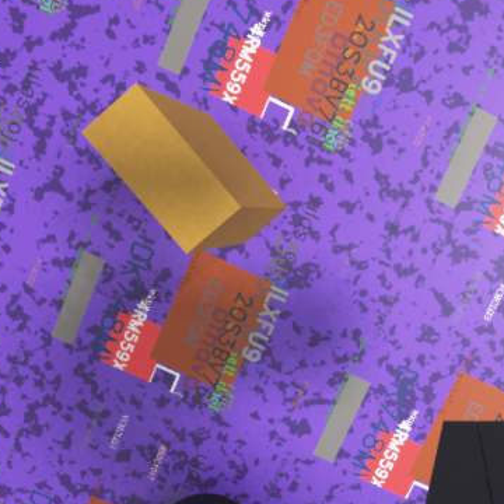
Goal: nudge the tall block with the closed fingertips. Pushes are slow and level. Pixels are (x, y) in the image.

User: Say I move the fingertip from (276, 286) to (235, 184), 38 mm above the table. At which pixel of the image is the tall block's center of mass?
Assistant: (199, 175)

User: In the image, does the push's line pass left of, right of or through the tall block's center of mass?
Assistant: Right of it

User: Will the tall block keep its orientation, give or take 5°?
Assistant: No
